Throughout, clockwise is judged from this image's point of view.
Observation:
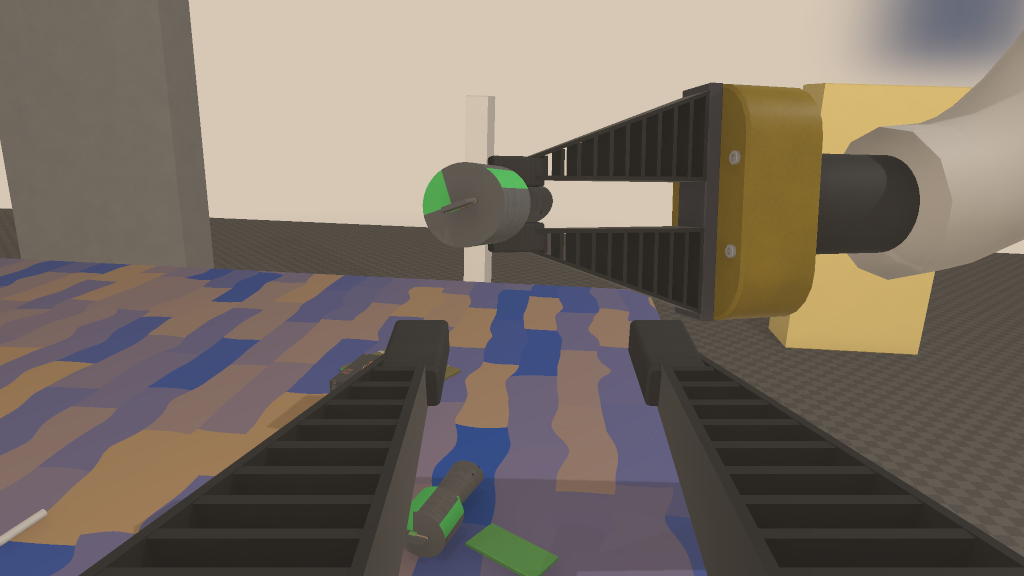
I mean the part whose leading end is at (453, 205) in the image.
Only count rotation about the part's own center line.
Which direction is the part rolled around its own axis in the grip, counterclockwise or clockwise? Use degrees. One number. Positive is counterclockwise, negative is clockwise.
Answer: 17.7
